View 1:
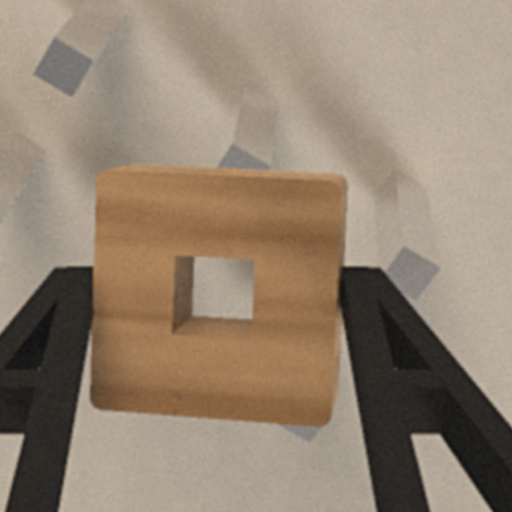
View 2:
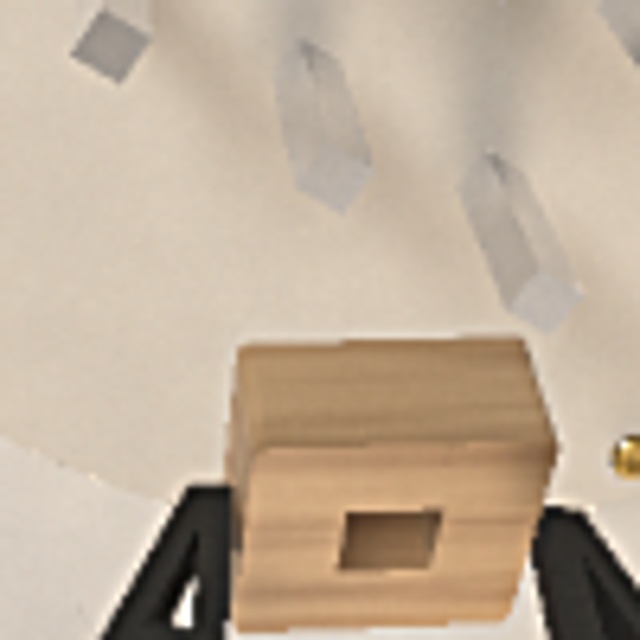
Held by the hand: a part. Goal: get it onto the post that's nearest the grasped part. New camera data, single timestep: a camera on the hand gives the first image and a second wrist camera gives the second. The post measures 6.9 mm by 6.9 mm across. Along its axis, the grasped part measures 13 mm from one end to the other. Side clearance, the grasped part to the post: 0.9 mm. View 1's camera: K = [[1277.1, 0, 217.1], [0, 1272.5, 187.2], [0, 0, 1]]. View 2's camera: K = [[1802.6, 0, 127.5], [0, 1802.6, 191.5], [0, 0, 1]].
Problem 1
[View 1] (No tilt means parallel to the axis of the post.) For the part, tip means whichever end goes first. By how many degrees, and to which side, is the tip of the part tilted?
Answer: 7° to the right
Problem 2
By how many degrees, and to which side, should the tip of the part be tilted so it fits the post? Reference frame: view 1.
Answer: 7° to the left
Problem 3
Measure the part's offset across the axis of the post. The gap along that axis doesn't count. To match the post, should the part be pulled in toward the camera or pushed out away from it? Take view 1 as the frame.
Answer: Pushed out
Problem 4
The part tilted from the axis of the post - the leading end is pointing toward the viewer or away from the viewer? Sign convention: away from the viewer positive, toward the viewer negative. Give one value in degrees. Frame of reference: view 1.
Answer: 16
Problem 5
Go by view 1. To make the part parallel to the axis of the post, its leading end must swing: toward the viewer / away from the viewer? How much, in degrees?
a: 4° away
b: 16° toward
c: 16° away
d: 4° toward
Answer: b
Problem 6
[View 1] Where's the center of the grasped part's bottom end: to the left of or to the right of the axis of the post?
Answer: Right
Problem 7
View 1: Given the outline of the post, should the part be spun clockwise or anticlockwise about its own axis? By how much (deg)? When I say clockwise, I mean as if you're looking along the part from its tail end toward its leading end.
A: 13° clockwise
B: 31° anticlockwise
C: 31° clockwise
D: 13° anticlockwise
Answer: C
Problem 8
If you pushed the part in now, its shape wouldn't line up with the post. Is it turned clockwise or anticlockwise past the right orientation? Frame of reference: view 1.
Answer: It's turned anticlockwise past it.
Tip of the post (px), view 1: (239, 172)
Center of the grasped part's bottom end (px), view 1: (230, 281)
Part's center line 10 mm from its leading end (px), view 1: (216, 294)
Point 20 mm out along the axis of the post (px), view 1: (229, 220)
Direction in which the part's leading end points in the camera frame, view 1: [0.16, -0.07, 0.99]
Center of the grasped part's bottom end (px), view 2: (365, 434)
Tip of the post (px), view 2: (335, 179)
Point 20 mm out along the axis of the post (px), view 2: (356, 256)
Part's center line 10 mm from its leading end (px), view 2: (383, 518)
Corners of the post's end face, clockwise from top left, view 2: (328, 142), (376, 170), (342, 215), (295, 187)
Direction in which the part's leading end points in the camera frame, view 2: [-0.07, -0.66, 0.74]
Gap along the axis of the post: 49.0 mm
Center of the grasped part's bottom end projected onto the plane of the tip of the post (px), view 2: (313, 210)
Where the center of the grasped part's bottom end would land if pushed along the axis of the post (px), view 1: (255, 147)
